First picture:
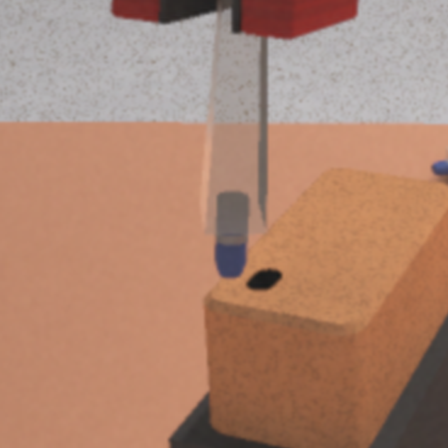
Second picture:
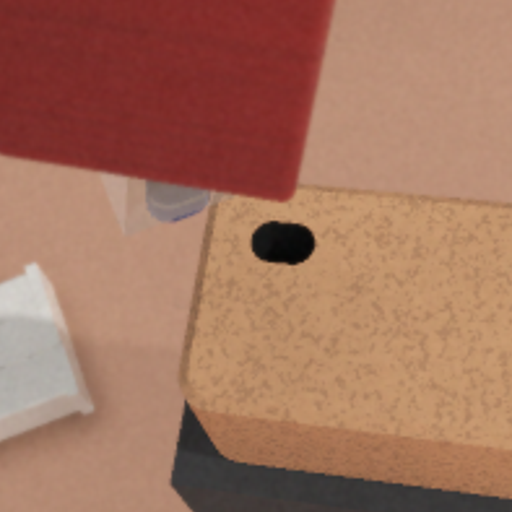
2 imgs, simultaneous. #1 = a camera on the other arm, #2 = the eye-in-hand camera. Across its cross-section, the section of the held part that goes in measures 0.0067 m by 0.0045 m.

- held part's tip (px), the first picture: (229, 272)
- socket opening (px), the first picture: (264, 279)
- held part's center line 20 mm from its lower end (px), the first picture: (236, 138)
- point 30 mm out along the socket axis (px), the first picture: (256, 100)
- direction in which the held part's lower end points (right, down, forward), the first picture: [-0.07, 0.98, 0.16]
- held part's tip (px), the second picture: (178, 205)
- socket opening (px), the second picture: (282, 242)
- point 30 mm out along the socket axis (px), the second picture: (243, 112)
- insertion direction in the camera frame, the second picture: [0.18, 0.28, 0.94]
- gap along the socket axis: 6.9 mm
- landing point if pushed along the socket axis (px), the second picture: (189, 230)
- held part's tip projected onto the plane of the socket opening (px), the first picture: (232, 313)
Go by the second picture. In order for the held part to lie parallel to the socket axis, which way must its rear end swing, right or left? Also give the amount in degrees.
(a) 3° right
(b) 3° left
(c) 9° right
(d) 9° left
d
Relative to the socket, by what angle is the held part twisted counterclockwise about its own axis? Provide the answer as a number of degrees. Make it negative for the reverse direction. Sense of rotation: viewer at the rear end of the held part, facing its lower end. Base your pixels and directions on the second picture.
31
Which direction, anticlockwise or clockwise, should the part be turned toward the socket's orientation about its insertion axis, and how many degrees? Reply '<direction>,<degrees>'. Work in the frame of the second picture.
clockwise,31
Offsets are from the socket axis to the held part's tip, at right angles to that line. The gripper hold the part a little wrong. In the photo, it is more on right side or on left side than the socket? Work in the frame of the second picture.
Left side
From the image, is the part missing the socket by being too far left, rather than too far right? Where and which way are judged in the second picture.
Yes
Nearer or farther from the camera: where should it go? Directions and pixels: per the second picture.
nearer
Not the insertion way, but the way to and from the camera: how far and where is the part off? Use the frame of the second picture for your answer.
5.2 mm too far from the camera
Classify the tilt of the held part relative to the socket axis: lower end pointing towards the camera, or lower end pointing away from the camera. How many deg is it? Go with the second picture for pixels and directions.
5° away
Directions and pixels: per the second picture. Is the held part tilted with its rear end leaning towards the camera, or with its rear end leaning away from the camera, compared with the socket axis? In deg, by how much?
5° towards
